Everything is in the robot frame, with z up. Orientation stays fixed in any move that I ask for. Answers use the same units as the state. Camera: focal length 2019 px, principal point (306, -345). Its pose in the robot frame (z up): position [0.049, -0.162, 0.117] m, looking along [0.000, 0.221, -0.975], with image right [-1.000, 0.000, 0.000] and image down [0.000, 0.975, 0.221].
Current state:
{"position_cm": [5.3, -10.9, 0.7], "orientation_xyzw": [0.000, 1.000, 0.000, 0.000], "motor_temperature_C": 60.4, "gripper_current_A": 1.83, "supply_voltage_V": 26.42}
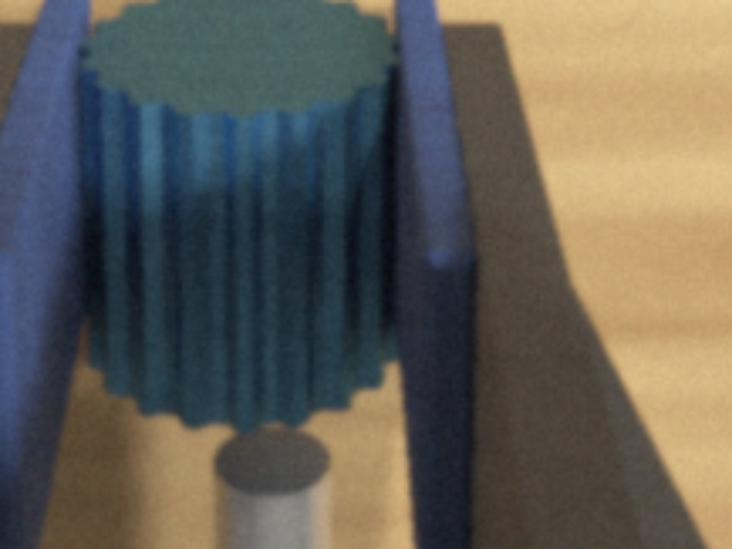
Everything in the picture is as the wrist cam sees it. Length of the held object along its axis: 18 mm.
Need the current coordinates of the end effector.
[5.3, -10.9, 0.7]
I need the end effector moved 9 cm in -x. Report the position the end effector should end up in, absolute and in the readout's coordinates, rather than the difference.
[-3.7, -10.9, 0.7]
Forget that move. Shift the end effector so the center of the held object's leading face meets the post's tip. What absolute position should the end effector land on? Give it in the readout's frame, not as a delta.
[5.1, -10.2, 0.8]
